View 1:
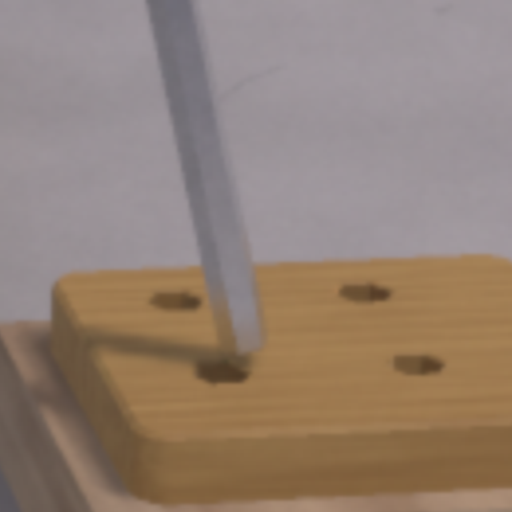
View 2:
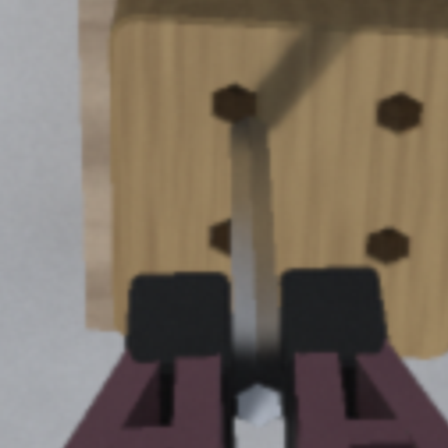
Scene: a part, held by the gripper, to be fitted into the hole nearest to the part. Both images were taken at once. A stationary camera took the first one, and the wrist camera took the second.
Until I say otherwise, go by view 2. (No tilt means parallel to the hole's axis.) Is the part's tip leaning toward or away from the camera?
It's leaning away from the camera.

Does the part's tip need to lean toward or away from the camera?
It needs to lean toward the camera.

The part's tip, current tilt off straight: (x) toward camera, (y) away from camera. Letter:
y

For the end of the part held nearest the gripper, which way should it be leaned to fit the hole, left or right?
left

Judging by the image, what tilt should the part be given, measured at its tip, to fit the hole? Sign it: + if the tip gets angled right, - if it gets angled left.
3°

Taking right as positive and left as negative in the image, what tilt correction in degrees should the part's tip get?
3°

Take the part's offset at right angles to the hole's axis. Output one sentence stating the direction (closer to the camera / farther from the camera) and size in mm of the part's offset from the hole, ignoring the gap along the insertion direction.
The part is 2.3 mm farther from the camera.

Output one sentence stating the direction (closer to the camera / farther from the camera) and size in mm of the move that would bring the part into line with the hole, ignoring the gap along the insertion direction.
Move it 2.3 mm closer to the camera.

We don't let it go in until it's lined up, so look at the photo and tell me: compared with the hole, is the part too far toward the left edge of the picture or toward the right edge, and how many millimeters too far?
Toward the right edge, 1.6 mm

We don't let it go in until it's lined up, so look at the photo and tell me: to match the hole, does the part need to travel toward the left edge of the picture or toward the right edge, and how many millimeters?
Toward the left edge, 1.6 mm
